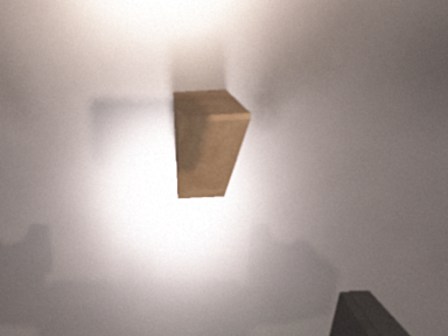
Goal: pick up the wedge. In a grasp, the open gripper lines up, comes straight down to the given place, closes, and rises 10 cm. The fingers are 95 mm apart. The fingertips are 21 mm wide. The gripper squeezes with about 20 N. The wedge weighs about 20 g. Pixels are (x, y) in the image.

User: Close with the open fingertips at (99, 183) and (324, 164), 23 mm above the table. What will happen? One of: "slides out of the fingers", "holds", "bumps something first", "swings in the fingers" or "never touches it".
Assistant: holds
